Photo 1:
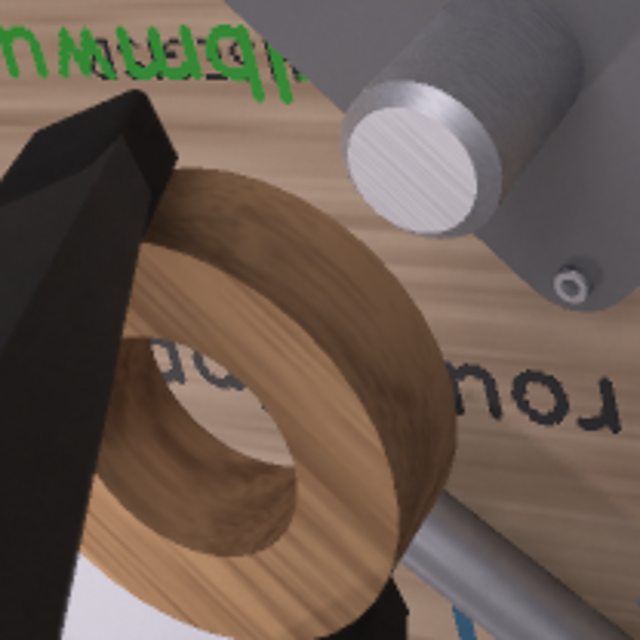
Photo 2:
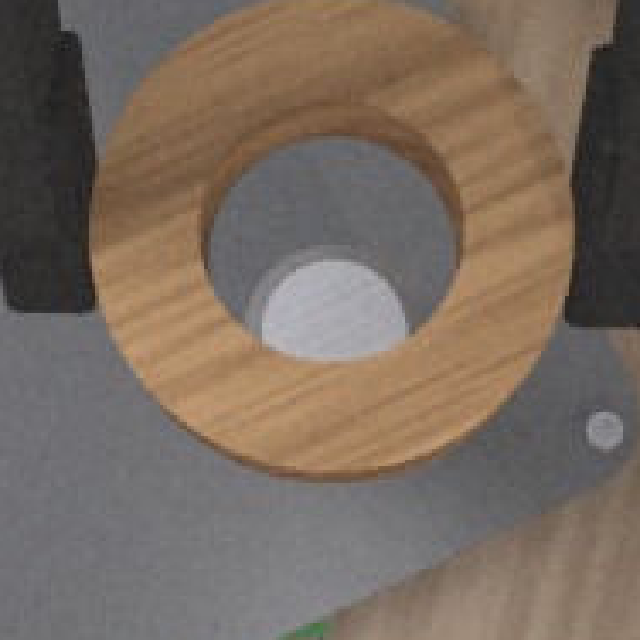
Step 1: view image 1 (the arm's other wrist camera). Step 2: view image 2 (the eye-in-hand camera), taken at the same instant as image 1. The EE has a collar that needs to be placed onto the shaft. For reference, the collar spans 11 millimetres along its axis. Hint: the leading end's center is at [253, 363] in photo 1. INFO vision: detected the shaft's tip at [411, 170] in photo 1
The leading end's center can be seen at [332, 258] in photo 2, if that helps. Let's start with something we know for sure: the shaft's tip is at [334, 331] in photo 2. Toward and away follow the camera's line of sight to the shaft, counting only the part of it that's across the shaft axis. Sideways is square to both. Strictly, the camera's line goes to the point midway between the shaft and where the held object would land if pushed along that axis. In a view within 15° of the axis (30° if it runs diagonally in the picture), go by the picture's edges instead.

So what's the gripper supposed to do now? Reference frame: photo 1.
It's lined up and straight, so guide it straight on.
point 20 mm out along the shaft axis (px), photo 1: [319, 278]
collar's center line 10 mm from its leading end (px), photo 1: [190, 438]
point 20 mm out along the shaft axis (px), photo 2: [333, 296]
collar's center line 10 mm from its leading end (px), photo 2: [331, 233]
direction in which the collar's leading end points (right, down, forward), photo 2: [0.00, 0.08, 1.00]
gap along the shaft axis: 33.4 mm
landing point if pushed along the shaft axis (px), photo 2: [334, 322]
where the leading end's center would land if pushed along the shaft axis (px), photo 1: [417, 169]
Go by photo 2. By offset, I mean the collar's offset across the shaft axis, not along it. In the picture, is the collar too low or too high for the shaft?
It's too high in the picture.
